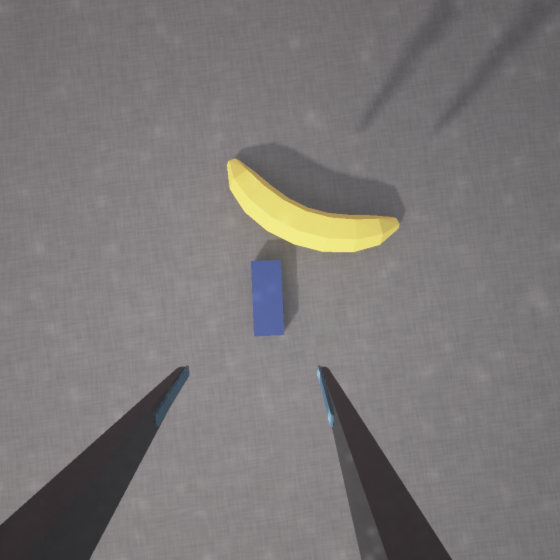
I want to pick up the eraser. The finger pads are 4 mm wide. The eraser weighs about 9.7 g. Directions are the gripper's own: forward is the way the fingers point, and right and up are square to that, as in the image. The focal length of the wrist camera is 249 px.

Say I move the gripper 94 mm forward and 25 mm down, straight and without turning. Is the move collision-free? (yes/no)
no
